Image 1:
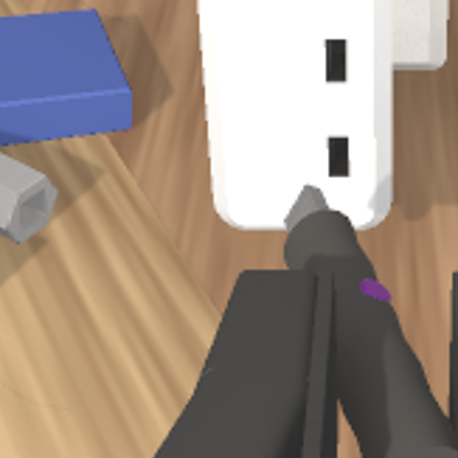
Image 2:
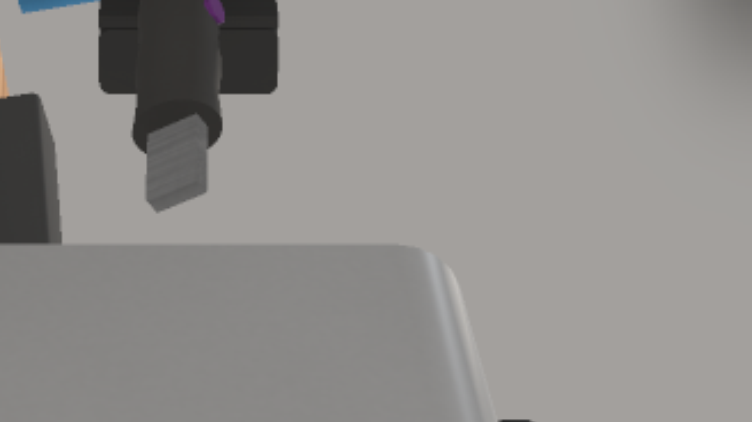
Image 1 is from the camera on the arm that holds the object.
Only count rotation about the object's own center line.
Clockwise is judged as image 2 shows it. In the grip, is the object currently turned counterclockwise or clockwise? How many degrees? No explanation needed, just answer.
Counterclockwise, 31 deg
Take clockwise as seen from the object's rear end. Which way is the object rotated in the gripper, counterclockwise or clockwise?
Clockwise
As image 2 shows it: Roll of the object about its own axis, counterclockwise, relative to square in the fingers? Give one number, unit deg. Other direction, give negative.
31
